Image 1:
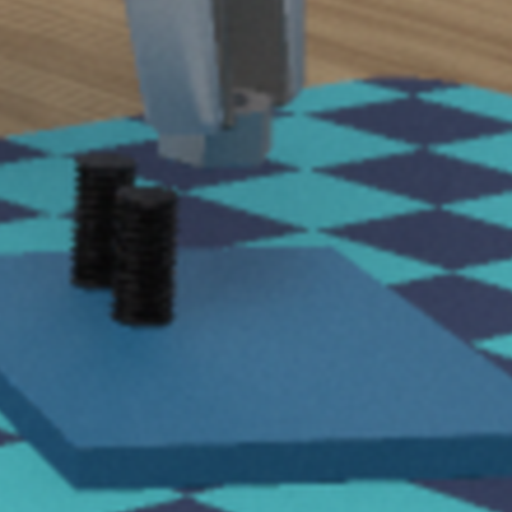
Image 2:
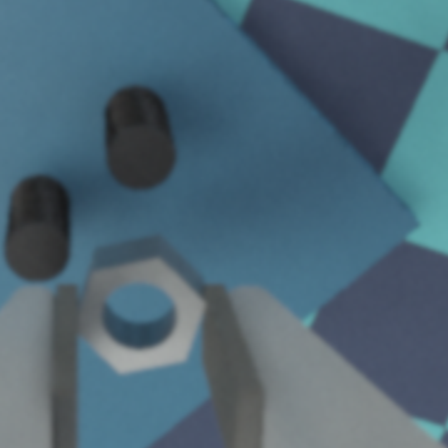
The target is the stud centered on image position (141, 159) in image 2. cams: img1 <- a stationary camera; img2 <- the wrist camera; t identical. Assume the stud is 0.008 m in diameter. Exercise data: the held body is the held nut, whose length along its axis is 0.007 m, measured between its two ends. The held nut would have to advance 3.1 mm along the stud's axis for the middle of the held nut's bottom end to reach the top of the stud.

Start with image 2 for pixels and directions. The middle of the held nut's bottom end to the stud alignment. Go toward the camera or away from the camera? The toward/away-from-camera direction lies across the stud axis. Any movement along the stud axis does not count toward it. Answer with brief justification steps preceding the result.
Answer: Image 2: leading end at (140, 289), stud at (141, 159)
Image 1: leading end at (215, 153), stud at (106, 159)
Let g be the gap along the axis, d the offset away from image 2's camera, and s the offset to the right in image 2
s ≈ -1.8 mm
In image 2 it looks 14.7 mm out along the axis: 0.35 g + 0.94 d + 0.02 s = 14.7
In image 1 it looks 1.5 mm out along the axis: 0.97 g - 0.07 d + 0.22 s = 1.5
Solving: g = 3.0 mm, d = 14.6 mm
So: Toward

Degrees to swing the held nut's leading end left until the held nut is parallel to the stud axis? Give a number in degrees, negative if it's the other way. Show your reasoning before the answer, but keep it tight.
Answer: Leading end at (140, 289)
10 mm back along its center line: (139, 330)
If it were straight, that would be at (144, 330)
The difference has a component of 5.5 px left
At about 9.34 px/mm, that's 5.5 / 9.34 = 0.6 mm
Its rear end leans asin(0.6 / 10) = 3° that way, so its leading end points right
So: +3

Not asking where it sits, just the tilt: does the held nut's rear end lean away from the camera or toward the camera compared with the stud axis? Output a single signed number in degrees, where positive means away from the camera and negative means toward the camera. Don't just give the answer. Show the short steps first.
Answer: Leading end at (140, 289)
10 mm back along its center line: (139, 330)
If it were straight, that would be at (144, 330)
The difference has a component of 0.8 px toward the camera
At about 8.25 px/mm, that's 0.8 / 8.25 = 0.1 mm
Its rear end leans asin(0.1 / 10) = 1° that way, so its leading end points away from the camera
So: -1

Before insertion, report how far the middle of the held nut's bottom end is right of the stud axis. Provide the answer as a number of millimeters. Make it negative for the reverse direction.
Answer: -1.8
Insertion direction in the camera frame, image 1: [-0.04, 0.99, 0.10]
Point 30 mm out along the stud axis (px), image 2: (157, 274)
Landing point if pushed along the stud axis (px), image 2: (139, 278)
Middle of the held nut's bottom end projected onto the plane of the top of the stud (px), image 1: (213, 178)

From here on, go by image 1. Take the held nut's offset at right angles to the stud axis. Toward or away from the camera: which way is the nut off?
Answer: Toward the camera
